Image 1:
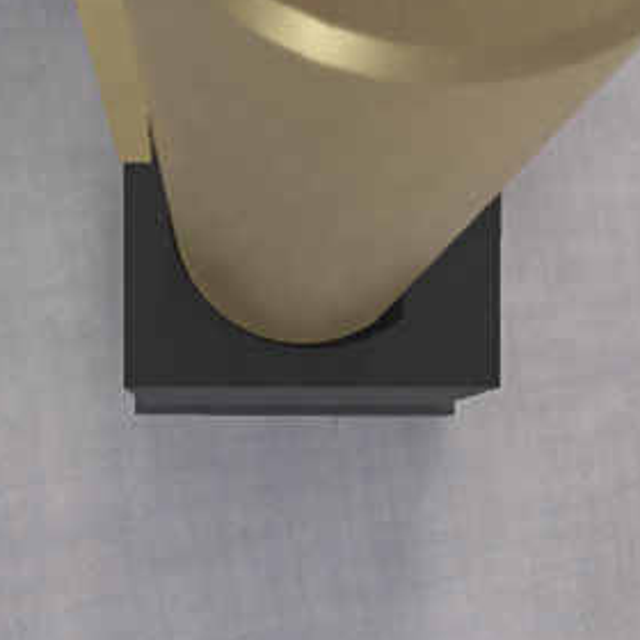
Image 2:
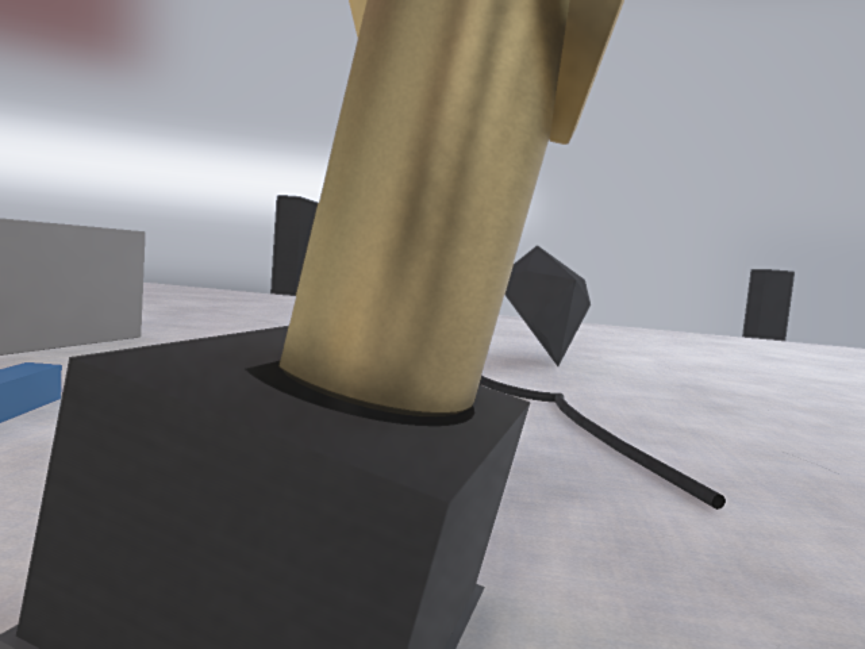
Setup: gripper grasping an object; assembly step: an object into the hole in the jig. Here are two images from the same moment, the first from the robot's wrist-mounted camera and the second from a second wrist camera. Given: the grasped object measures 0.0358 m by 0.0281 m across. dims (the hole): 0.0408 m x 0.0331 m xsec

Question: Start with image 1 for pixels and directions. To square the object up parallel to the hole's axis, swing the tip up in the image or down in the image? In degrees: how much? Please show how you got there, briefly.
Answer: Tip at [302, 215]
50 mm back along its center line: [336, 98]
If it were straight, that would be at [336, 98]
The difference has a component of 0.5 px up in the image
At about 10.55 px/mm, that's 0.5 / 10.55 = 0.0 mm
Its back end leans asin(0.0 / 50) = 0° that way
Final answer: 0 deg
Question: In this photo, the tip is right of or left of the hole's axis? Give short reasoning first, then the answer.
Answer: Tip at [302, 215], hole at [313, 202]
Gap along the axis ≈ 0.2 mm
Pushed straight in, it lands at [302, 215]
Its miss has a component of 10.9 px left
Scale that way ≈ 7.16 px/mm
Offset = 10.9 / 7.16 = 1.5 mm
Final answer: left
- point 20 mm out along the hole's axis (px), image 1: [325, 164]
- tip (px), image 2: [371, 379]
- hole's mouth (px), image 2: [359, 379]
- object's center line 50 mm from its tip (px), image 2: [448, 87]
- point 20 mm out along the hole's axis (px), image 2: [388, 265]
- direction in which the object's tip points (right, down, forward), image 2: [-0.26, 0.95, 0.15]
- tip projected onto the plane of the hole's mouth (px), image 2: [371, 380]
